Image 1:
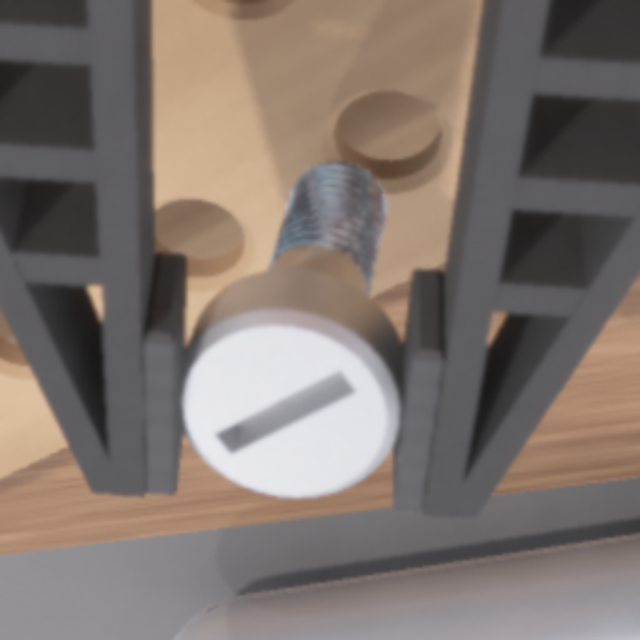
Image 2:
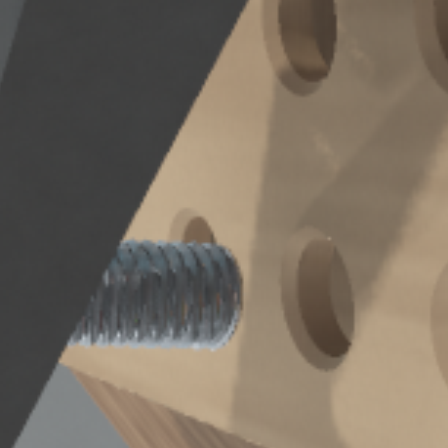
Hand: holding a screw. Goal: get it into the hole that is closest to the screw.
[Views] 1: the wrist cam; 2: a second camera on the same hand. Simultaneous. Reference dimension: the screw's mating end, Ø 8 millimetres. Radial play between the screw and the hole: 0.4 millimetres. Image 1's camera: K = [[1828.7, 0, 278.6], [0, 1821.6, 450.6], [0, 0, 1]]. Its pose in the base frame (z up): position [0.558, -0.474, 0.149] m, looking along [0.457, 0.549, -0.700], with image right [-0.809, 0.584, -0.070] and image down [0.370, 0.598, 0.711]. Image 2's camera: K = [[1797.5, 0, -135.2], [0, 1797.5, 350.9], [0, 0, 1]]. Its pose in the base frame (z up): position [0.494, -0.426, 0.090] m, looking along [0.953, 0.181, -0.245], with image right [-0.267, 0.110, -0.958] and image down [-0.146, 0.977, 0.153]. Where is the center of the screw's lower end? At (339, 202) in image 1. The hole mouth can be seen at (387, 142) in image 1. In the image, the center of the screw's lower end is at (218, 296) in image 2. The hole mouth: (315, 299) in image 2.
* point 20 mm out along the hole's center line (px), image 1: (379, 303)
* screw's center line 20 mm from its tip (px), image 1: (305, 333)
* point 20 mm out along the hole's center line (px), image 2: (58, 341)
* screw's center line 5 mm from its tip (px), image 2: (157, 294)
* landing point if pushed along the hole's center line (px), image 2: (287, 285)
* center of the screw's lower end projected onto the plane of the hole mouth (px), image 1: (342, 160)
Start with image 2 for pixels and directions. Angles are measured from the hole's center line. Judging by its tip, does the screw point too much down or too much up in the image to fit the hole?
down
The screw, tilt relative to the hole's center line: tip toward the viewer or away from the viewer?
away
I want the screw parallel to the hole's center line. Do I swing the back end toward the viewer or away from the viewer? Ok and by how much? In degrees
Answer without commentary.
4° away
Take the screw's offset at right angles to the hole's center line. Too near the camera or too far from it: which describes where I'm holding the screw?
Too far from it.
